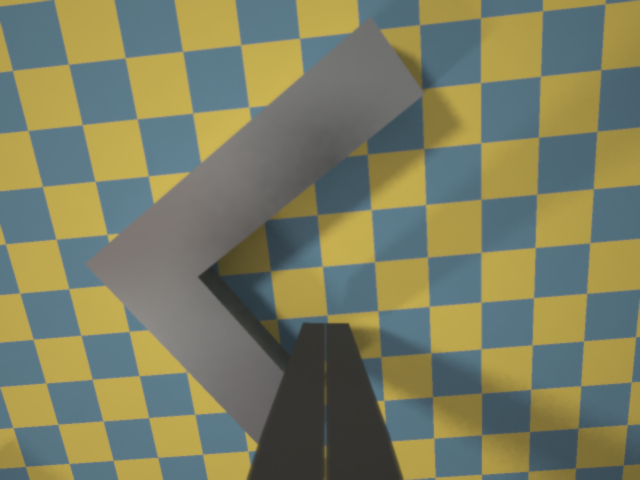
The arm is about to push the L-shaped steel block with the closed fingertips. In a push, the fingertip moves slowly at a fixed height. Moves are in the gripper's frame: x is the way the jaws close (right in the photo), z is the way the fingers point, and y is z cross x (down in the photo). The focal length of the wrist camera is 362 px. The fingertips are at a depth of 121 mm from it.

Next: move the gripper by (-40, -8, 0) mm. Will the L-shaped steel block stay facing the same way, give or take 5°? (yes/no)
no

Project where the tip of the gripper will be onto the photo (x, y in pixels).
(205, 314)

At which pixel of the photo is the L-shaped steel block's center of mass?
(243, 246)

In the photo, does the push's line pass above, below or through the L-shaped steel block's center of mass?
Below it
